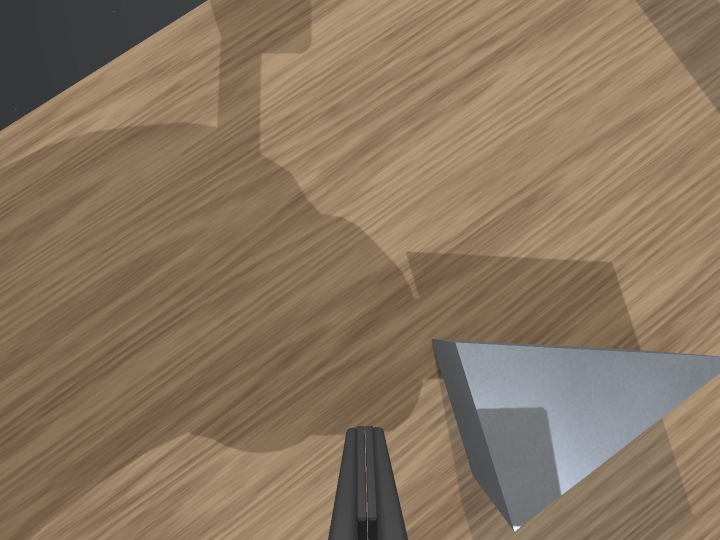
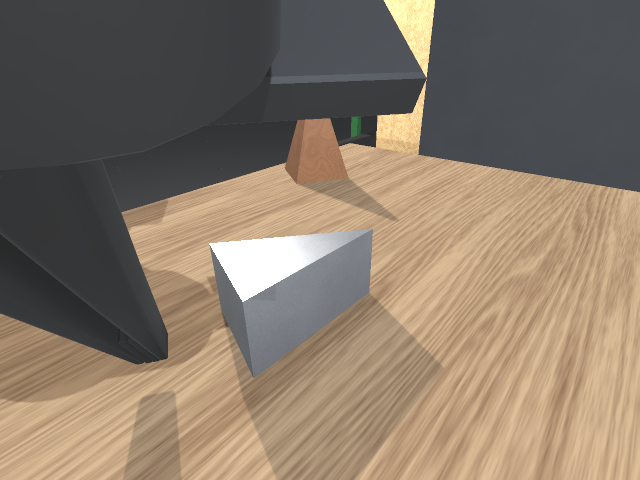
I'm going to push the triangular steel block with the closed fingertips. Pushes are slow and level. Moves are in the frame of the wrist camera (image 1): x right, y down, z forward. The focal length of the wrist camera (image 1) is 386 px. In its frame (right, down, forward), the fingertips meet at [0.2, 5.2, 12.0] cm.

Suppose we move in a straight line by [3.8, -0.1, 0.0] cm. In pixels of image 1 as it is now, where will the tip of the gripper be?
[486, 432]

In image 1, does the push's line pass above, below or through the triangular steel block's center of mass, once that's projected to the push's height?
Below it

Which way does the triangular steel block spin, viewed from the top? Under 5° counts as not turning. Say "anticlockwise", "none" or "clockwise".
anticlockwise

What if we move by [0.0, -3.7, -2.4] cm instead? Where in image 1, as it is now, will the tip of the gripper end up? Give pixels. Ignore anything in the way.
[366, 328]

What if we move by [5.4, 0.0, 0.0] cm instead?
[539, 437]
